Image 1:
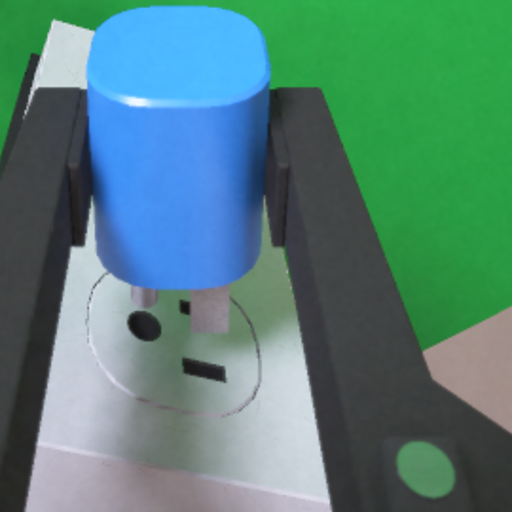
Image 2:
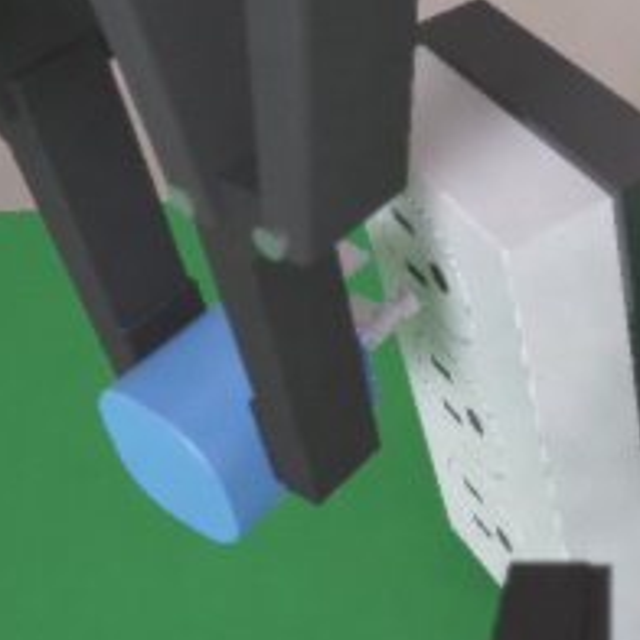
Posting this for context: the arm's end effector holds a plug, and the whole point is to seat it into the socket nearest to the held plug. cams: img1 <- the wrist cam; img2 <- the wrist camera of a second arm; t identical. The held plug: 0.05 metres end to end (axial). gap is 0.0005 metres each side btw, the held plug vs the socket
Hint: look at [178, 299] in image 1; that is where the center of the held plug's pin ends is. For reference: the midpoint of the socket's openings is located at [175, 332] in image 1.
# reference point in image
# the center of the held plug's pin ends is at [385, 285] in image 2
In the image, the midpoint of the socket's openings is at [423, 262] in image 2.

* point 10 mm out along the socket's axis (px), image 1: [193, 292]
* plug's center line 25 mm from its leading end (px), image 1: [178, 184]
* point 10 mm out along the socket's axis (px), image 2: [374, 286]
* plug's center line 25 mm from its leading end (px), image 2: [283, 371]
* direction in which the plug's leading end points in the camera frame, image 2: [0.56, -0.58, 0.59]
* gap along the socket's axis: 9 mm
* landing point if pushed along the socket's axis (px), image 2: [429, 263]
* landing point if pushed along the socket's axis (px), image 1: [161, 336]
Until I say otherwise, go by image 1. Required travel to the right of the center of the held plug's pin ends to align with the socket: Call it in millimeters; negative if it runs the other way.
+2
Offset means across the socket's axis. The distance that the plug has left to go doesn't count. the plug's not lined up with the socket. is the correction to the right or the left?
to the right
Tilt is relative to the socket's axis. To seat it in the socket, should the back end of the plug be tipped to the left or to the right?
right
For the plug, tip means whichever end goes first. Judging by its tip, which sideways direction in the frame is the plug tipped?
Right
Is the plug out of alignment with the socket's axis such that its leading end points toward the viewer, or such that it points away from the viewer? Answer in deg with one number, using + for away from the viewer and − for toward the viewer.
+8
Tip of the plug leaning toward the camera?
No
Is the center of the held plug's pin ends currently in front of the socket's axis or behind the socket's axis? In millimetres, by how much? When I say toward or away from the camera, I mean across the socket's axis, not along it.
in front, 2 mm
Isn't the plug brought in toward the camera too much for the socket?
Yes
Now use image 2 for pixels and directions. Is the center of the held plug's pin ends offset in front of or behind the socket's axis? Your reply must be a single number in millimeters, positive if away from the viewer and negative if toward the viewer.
-3
